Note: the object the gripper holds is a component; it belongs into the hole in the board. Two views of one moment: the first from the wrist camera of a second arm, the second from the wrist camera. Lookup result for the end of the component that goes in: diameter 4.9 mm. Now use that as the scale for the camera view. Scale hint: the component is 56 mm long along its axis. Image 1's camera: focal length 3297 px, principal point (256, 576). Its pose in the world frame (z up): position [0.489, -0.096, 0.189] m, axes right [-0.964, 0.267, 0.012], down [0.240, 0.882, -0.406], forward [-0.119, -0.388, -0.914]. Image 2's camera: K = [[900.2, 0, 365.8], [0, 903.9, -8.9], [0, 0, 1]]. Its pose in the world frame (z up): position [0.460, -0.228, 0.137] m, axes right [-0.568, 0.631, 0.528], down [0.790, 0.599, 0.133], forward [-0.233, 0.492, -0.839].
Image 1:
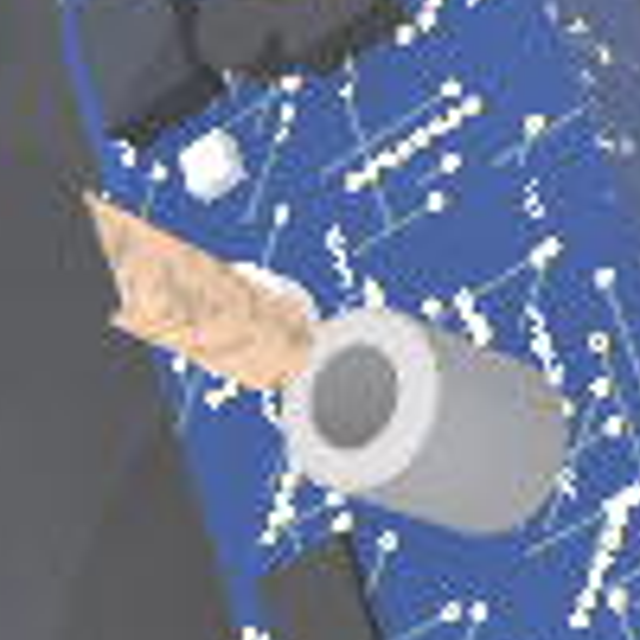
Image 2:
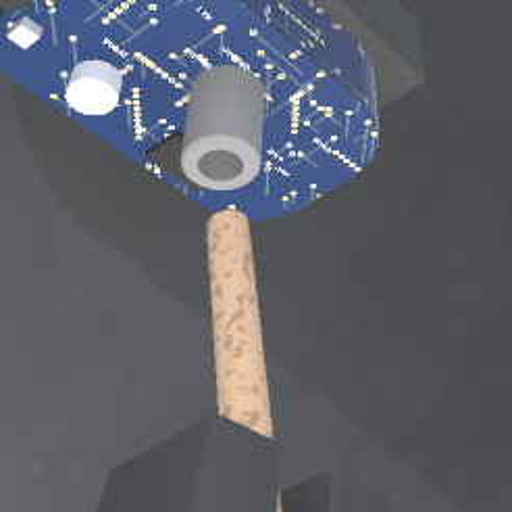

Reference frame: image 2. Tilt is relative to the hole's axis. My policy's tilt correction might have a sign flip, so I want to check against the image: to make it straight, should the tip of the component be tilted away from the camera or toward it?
The tip should be tilted toward the camera.
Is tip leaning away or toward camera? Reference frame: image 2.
away
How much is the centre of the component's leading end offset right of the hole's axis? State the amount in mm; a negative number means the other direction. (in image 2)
+1.5
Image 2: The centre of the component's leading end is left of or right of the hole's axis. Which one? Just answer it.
right
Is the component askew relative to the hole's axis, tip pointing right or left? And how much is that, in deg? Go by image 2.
8° left
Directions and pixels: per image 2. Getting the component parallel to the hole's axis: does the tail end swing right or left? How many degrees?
8° left
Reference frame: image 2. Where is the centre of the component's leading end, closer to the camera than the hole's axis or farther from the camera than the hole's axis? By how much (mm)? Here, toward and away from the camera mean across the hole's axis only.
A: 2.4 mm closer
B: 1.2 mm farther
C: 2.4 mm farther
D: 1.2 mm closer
D
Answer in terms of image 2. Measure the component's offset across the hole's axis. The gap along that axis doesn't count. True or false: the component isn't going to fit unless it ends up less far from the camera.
False
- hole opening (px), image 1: (353, 396)
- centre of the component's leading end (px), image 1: (269, 343)
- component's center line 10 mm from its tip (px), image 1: (169, 293)
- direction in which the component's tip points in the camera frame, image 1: [0.47, 0.17, 0.86]
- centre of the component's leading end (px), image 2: (227, 224)
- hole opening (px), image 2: (220, 165)
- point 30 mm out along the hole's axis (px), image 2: (197, 394)
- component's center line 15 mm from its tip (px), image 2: (237, 336)
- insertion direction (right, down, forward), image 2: [-0.05, -0.60, 0.80]
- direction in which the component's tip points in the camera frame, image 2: [-0.19, -0.56, 0.81]
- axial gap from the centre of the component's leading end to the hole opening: 10.0 mm
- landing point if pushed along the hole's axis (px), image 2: (233, 159)
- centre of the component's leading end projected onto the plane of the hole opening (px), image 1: (383, 385)
